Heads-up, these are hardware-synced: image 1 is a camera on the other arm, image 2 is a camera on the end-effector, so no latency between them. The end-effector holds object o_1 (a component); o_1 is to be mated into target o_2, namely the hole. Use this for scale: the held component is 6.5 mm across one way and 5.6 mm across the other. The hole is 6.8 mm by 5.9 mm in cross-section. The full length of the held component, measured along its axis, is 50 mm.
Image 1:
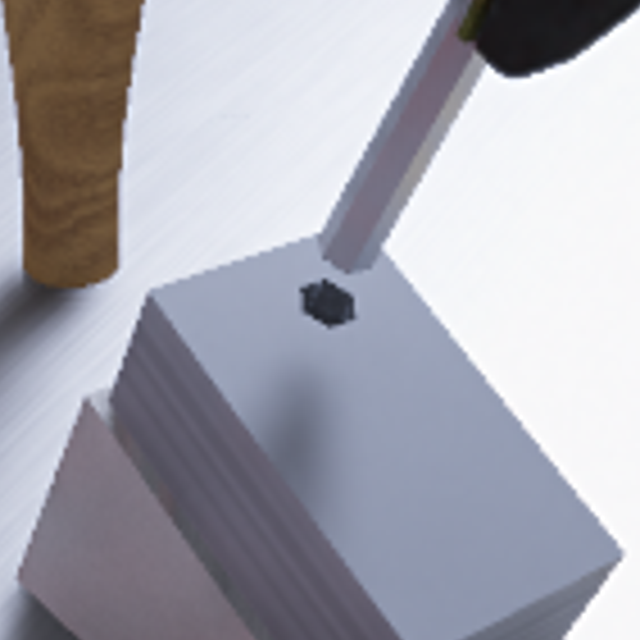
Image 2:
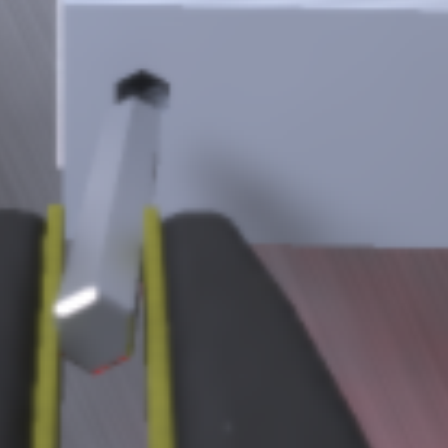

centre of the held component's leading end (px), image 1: (342, 255)
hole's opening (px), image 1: (327, 303)
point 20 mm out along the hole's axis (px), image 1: (388, 175)
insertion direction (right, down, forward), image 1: [-0.39, 0.65, 0.65]
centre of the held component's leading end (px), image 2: (133, 125)
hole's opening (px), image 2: (142, 97)
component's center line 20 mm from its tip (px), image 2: (121, 191)
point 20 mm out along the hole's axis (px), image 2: (143, 192)
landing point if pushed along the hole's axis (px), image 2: (133, 96)
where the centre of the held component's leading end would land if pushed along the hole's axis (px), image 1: (323, 296)
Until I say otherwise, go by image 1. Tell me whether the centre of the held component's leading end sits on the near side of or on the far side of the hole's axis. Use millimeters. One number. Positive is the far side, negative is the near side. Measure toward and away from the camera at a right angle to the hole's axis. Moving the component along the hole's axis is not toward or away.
0.6
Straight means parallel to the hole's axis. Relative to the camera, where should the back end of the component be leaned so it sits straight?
Toward the camera
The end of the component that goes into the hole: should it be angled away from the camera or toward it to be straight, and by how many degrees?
Away from the camera, 11°
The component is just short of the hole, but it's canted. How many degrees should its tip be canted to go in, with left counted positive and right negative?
-3°
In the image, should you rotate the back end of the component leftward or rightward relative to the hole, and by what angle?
Leftward, 3°
